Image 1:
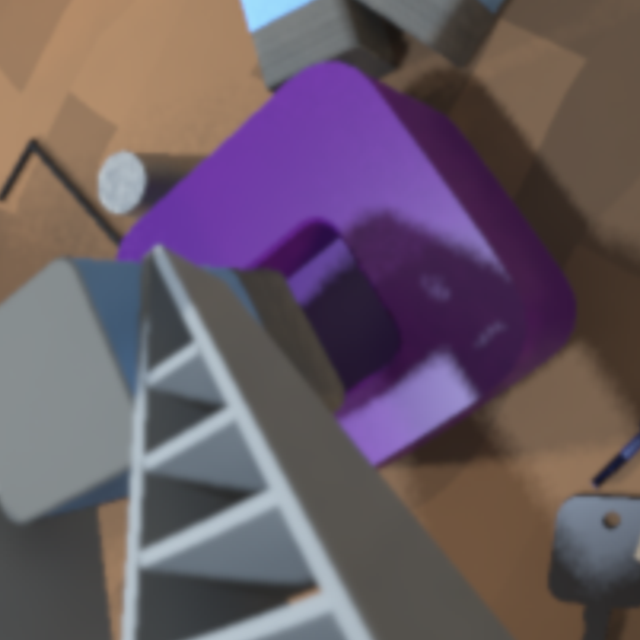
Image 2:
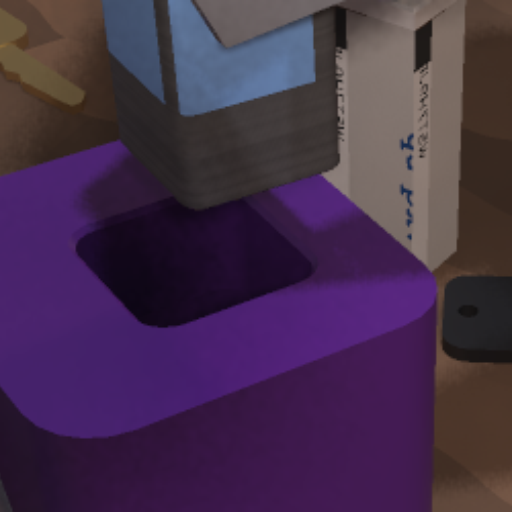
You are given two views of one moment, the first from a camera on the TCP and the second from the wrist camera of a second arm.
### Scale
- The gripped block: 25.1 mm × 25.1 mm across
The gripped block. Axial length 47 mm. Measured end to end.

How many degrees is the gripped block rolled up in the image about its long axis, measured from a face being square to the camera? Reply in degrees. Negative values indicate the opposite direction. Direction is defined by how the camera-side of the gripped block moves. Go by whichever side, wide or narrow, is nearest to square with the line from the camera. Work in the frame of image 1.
21.5

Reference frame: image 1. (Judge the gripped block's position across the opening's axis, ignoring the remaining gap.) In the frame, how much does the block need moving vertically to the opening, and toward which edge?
6.6 mm, toward the top edge

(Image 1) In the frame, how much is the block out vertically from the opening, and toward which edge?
6.6 mm, toward the bottom edge

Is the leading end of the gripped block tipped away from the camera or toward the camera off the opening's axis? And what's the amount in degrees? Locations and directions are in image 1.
away, 1.1°
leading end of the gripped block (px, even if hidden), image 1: [253, 370]
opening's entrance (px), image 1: [301, 325]
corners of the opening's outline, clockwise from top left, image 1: [208, 302], [321, 210], [407, 349], [279, 435]
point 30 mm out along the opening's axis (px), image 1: [202, 333]
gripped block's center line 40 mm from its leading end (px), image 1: [80, 392]
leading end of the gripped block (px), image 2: [229, 152]
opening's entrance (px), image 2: [192, 252]
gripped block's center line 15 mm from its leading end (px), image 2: [221, 54]
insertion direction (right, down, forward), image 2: [-0.03, 0.69, 0.72]
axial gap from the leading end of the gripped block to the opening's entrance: 16.8 mm
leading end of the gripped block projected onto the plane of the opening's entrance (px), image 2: [236, 250]
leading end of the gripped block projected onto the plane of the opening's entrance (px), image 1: [304, 362]

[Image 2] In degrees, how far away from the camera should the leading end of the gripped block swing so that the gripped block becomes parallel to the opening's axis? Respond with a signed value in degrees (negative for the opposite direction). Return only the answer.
1.1
